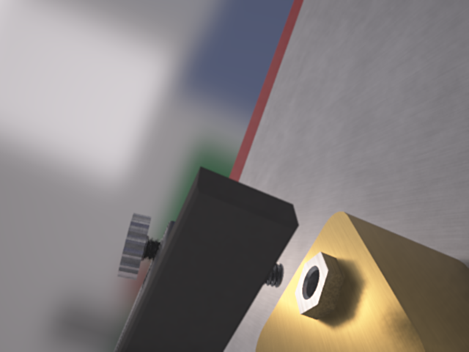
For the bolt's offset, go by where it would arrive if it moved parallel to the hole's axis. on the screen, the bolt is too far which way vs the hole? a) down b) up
a
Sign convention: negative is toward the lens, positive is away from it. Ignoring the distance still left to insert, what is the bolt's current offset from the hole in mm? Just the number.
-2
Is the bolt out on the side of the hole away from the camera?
No
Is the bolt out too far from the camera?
No
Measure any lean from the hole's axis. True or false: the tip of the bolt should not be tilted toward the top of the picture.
True
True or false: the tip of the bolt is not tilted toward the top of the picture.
False
